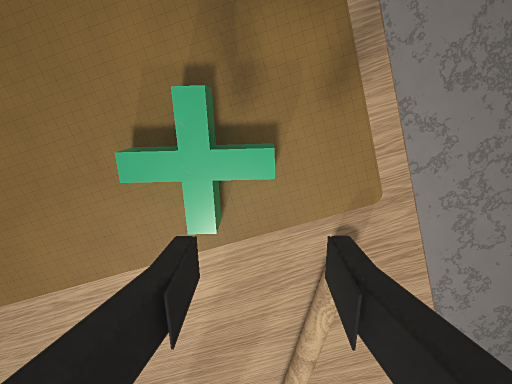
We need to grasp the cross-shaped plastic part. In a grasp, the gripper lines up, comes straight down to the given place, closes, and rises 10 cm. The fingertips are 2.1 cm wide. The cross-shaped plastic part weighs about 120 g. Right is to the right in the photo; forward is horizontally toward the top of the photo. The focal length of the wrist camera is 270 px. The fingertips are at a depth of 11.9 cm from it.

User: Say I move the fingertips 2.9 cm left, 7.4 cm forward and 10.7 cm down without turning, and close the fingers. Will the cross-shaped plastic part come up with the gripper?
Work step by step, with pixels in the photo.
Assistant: Open fingertips: (184, 93) and (260, 92)
Their height above the table: 1.2 cm
Way in: a finger hits the cross-shaped plastic part at (179, 107).
Answer: No
